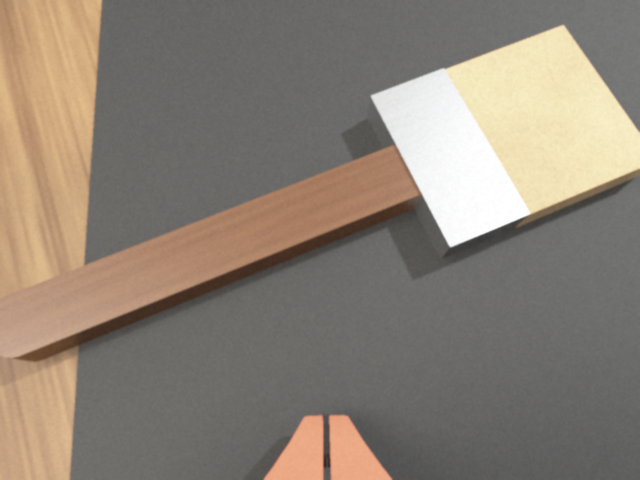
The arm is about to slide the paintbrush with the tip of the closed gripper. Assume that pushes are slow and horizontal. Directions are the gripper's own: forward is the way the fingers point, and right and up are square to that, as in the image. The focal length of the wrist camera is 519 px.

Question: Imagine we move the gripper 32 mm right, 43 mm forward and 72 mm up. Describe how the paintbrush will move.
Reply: It slides along with almost no turn.

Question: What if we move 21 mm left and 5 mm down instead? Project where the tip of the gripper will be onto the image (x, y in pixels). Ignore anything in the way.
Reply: [248, 440]

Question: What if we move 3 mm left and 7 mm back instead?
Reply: [316, 436]

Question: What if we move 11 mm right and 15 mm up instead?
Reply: [369, 367]

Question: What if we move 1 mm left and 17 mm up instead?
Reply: [322, 362]
